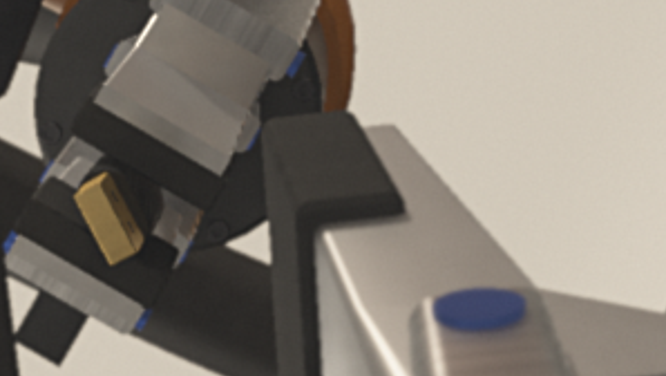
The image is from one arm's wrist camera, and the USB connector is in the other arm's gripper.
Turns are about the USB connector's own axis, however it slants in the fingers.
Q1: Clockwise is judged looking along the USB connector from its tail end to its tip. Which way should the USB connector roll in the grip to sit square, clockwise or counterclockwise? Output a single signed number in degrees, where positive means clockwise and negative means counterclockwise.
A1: 32

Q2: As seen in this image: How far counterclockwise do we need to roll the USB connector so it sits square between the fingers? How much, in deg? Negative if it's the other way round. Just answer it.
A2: 32
